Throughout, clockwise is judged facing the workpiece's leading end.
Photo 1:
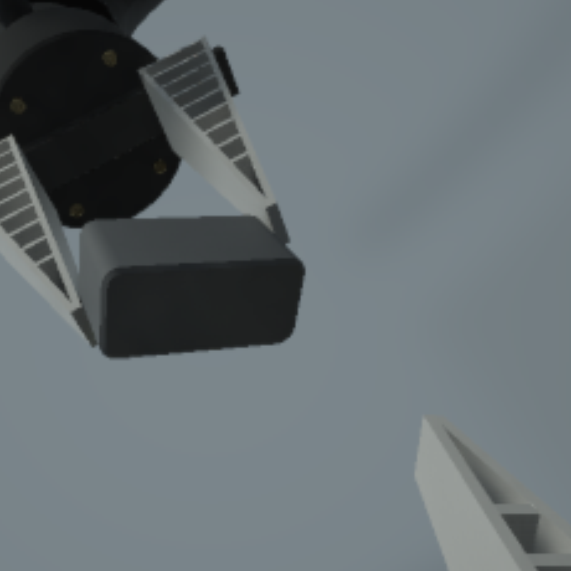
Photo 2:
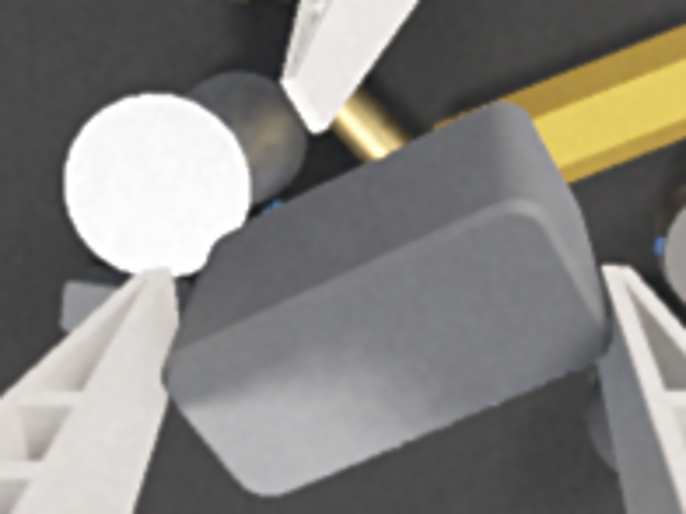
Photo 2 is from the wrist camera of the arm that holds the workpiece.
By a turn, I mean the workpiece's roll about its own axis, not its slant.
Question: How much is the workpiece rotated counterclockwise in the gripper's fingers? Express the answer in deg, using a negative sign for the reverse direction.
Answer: -28.1
